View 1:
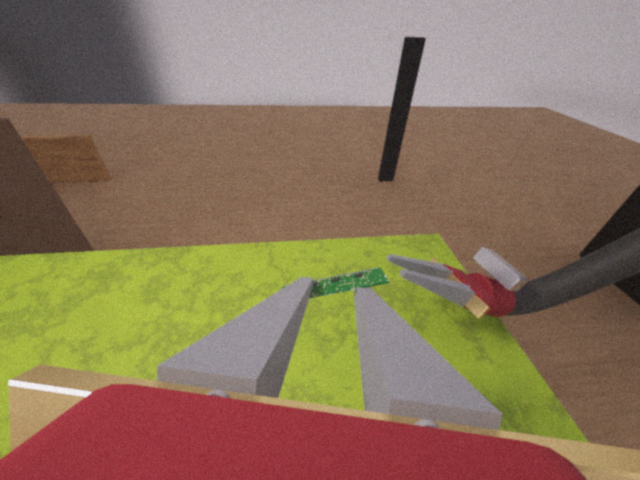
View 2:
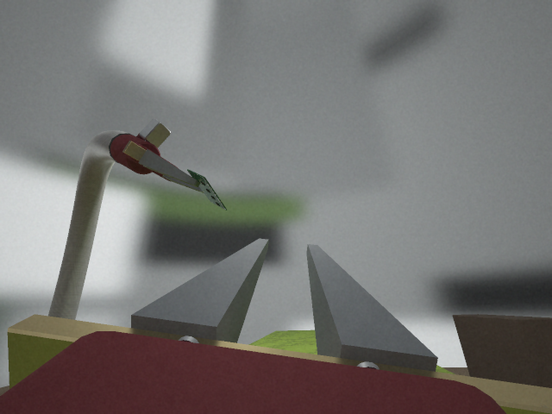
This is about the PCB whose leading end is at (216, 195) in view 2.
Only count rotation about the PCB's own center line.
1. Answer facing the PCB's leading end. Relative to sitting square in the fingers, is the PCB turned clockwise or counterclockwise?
Clockwise
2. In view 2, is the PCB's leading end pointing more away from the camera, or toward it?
Toward
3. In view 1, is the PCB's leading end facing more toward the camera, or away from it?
Away
